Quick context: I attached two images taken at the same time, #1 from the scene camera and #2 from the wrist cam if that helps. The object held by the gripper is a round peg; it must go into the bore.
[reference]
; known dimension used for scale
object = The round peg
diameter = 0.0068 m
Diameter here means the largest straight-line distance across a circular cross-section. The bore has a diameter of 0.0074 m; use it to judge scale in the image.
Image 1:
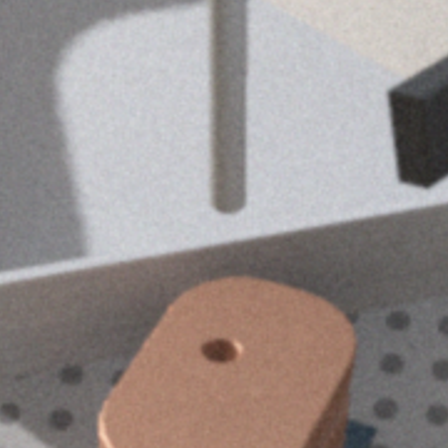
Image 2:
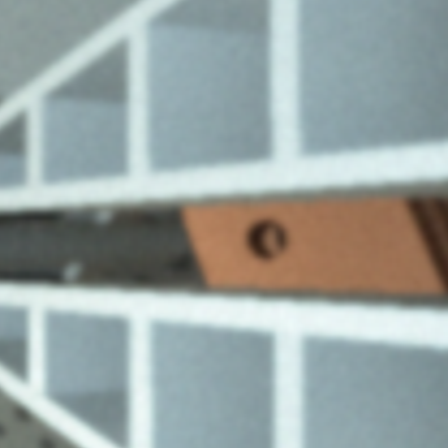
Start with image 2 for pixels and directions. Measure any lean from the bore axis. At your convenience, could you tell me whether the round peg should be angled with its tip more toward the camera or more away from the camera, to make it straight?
Away

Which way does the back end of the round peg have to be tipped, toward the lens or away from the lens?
Toward the lens
